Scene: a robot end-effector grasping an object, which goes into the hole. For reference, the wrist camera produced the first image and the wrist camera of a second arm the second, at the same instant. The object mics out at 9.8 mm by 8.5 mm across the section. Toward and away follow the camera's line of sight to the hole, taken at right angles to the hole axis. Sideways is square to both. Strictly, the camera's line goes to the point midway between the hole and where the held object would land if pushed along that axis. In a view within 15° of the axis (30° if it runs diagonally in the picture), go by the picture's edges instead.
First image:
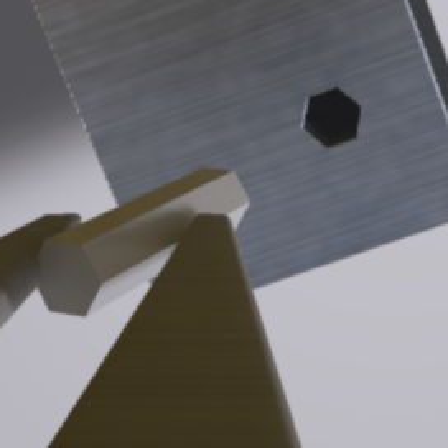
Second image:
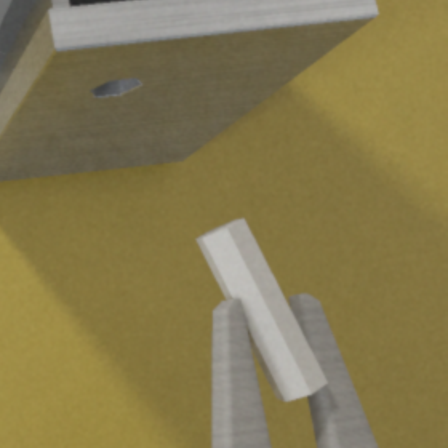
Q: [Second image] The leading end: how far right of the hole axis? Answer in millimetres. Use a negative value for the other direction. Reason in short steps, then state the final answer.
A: Leading end at [219, 228], hole at [115, 88]
Gap along the axis ≈ 30.7 mm
Pushed straight in, it lands at [190, 79]
Its miss has a component of 75.5 px right
Scale that way ≈ 5.36 px/mm
Offset = 75.5 / 5.36 = 14.1 mm
Final answer: 14.1

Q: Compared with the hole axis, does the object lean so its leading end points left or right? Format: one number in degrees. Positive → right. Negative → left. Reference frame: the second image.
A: -15

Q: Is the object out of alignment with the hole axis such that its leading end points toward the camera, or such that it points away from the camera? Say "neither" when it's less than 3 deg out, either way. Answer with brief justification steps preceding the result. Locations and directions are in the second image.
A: If it were straight, the object would be seen about 81° from end-on
It's seen about 95° from end-on
Its rear end leans 95 - 81 = 14° away from the camera, so its leading end points toward the camera
Final answer: toward

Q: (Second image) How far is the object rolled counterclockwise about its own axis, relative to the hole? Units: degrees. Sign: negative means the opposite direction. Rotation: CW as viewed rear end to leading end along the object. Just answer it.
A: -20
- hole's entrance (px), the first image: [331, 117]
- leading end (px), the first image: [219, 198]
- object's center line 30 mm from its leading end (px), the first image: [91, 265]
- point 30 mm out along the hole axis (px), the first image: [320, 160]
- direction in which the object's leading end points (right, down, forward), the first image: [0.35, -0.18, 0.92]
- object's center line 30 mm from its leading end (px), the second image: [290, 368]
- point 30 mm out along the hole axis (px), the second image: [141, 234]
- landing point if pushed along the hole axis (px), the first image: [247, 149]
